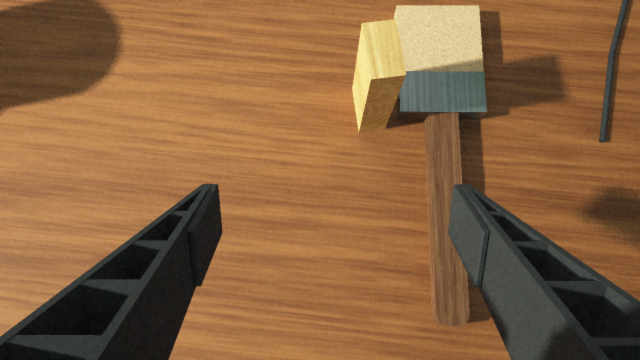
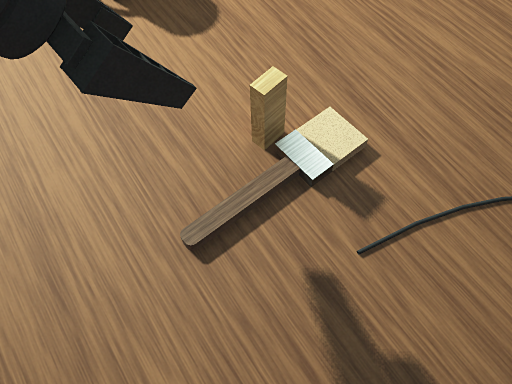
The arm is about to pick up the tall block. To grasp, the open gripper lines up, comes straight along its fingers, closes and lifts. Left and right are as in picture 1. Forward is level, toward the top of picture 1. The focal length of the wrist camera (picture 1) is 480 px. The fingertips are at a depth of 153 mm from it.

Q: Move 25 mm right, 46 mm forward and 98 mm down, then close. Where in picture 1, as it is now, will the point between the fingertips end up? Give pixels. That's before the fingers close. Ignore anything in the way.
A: (377, 152)

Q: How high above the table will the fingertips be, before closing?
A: 34 mm

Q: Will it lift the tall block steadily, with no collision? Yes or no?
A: No

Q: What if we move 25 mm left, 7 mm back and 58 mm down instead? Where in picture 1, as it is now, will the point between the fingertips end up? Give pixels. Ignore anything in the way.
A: (274, 246)

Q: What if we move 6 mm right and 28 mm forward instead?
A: (352, 126)
